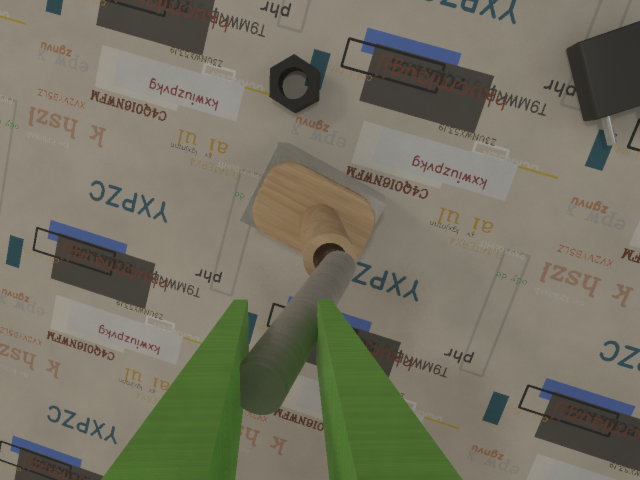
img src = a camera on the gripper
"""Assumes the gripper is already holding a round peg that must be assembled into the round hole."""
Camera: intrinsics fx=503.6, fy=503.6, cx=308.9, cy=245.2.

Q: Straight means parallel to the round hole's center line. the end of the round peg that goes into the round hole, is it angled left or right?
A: right

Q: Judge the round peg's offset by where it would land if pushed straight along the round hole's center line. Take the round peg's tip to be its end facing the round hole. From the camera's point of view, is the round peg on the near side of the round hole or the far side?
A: The far side.

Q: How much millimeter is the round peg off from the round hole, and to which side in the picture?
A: 2.2 mm to the right

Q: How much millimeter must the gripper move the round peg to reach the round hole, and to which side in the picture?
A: 2.2 mm to the left
